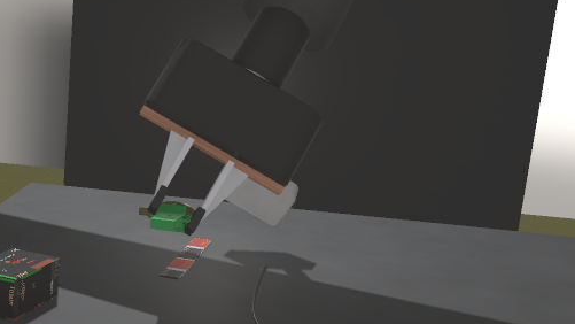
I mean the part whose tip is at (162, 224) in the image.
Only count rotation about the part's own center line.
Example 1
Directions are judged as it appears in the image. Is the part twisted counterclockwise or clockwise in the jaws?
counterclockwise
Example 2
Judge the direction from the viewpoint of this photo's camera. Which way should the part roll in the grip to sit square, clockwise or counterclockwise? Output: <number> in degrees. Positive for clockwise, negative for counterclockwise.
25
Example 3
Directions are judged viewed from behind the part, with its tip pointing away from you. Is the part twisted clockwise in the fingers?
yes
